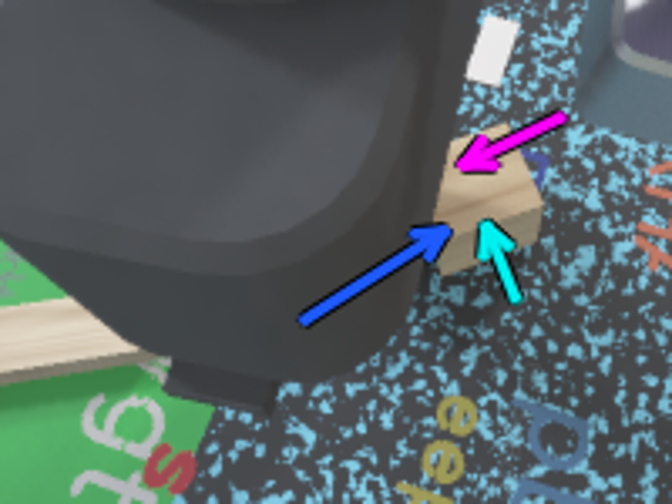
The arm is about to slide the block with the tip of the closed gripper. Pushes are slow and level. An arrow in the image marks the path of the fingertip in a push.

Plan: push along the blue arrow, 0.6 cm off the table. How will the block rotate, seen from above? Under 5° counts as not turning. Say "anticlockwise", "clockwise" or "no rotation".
no rotation
